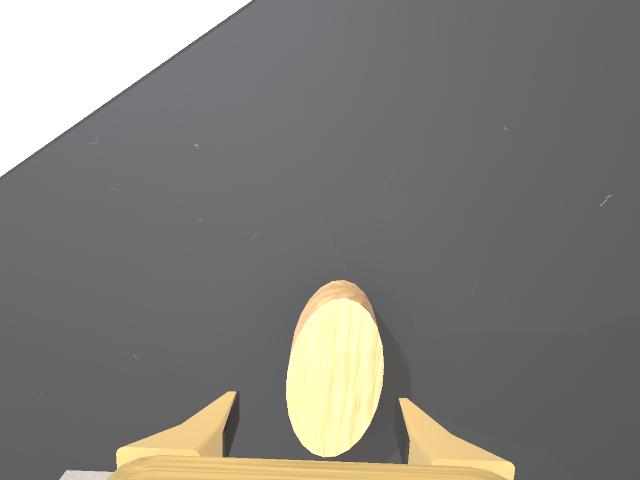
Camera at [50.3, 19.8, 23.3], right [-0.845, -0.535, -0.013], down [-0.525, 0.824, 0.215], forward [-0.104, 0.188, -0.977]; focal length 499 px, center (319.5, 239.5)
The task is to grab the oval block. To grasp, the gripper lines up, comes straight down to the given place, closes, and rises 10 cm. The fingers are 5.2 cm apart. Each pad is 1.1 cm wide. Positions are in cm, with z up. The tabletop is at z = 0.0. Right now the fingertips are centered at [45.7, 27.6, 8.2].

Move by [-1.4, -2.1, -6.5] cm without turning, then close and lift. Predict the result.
A finger hits the oval block on the way in.

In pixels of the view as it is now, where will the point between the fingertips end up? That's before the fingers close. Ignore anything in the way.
[369, 311]
